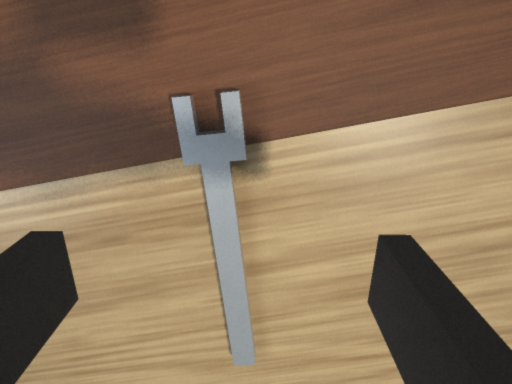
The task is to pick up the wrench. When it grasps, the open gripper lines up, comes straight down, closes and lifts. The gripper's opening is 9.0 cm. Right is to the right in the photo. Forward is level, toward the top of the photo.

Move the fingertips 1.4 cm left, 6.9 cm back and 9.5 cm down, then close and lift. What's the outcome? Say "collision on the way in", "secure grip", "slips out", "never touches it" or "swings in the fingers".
secure grip

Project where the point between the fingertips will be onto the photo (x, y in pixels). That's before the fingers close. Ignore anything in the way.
(220, 269)

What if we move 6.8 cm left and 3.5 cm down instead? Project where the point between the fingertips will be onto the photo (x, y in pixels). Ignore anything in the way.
(63, 214)

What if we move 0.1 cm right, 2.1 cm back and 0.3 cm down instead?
(228, 313)

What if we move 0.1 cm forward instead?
(222, 261)

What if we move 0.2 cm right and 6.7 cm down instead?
(239, 186)

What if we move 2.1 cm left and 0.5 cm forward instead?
(151, 249)

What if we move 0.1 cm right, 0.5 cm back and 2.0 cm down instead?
(231, 244)

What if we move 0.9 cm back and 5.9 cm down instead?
(235, 210)
